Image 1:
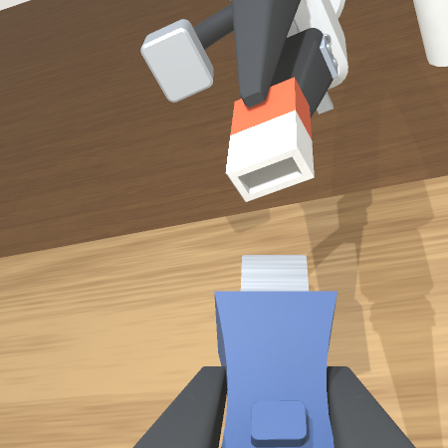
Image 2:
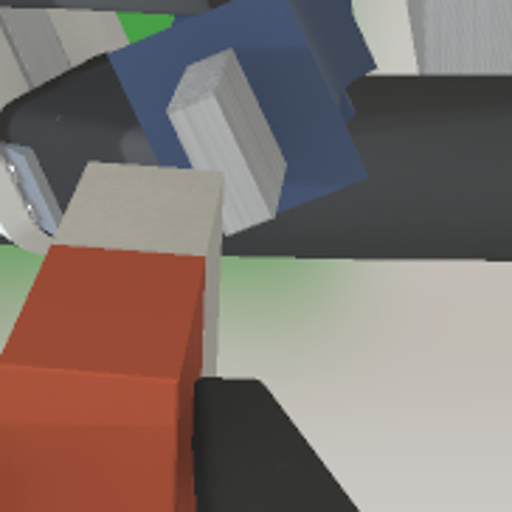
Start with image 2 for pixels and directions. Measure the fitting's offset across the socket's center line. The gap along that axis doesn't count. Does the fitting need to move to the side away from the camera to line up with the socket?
Yes
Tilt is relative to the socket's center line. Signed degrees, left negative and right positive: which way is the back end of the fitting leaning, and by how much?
+2°
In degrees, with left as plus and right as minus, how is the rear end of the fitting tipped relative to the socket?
-2°
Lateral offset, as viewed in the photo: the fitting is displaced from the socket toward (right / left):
Right
